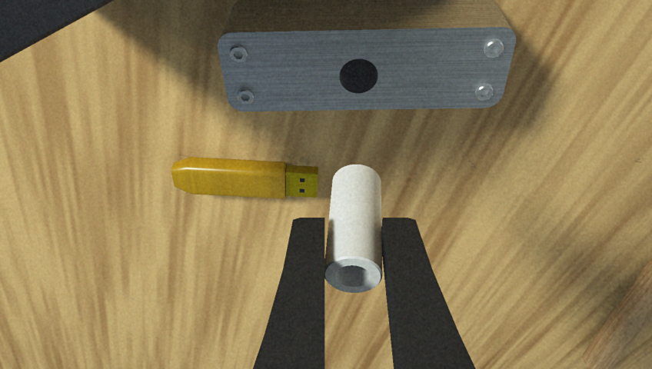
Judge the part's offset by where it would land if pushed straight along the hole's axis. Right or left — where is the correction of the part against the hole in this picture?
Right

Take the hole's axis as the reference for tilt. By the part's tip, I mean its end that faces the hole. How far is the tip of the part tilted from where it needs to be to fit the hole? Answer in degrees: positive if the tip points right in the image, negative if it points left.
+3°

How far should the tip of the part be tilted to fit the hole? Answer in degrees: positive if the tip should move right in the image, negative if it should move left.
-3°

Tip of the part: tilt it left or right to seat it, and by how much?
Left by 3°

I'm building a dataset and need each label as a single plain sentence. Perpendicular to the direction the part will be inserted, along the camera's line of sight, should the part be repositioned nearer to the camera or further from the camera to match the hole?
It should be repositioned nearer to the camera.

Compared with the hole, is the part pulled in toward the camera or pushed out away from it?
Pushed out

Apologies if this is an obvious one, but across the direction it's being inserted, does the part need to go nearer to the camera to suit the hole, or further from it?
nearer
